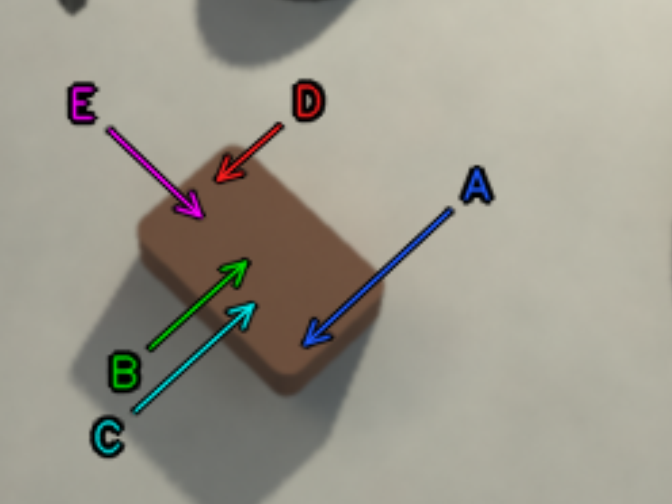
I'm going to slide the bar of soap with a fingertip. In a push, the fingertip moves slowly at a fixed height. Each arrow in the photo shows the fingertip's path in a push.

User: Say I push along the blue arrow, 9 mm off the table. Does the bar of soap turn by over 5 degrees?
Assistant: Yes
